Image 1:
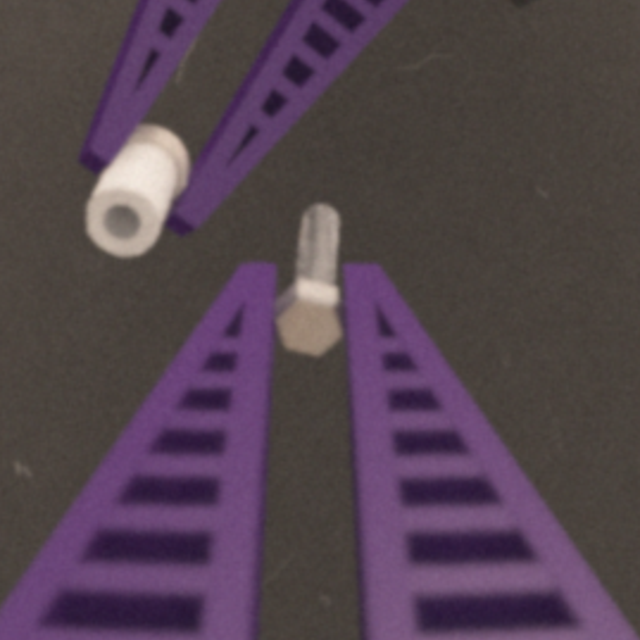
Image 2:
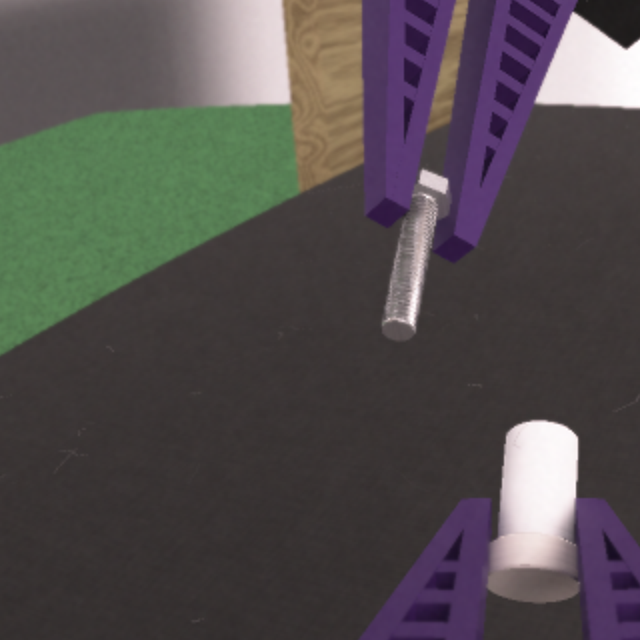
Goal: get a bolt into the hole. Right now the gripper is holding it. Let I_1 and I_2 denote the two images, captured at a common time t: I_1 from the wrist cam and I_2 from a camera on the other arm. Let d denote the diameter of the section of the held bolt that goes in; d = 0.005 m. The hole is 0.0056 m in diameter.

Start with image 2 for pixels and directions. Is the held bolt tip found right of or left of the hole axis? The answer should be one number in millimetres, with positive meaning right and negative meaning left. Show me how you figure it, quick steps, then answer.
Leading end at (397,330), hole at (542,438)
Gap along the axis ≈ 4.1 mm
Pushed straight in, it lands at (393,355)
Its miss has a component of 157.1 px left
Scale that way ≈ 6.97 px/mm
Offset = 157.1 / 6.97 = 22.5 mm
So: -22.5
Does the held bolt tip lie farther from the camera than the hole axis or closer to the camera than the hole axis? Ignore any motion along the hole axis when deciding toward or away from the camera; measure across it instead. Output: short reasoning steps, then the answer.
Image 2: leading end at (397,330), hole at (542,438)
Image 1: leading end at (321,220), hole at (121,222)
Let g be the gap along the axis, d the offset away from image 2's camera, and s the offset to the right in image 2
s ≈ -22.5 mm
In image 2 it looks 13.5 mm out along the axis: 0.86 g - 0.5 d - 0.04 s = 13.5
In image 1 it looks -11.2 mm out along the axis: 0.42 g + 0.9 d - 0.14 s = -11.2
Solving: g = 4.2 mm, d = -17.9 mm
So: Closer
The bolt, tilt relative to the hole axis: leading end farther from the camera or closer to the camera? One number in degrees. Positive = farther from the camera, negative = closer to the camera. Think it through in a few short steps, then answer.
Leading end at (397,330)
20 mm back along its center line: (417,229)
If it were straight, that would be at (416,224)
The difference has a component of 4.8 px farther from the camera
At about 4.41 px/mm, that's 4.8 / 4.41 = 1.1 mm
Its rear end leans asin(1.1 / 20) = 3° that way, so its leading end points closer to the camera
So: -3
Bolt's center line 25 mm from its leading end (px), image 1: (311,309)
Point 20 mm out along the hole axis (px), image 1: (95,282)
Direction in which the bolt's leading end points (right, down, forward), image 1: [0.04, -0.39, 0.92]
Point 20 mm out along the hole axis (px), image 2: (549,332)
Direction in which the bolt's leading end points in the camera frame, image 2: [-0.06, 0.83, -0.56]
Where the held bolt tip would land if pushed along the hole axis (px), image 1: (321,209)
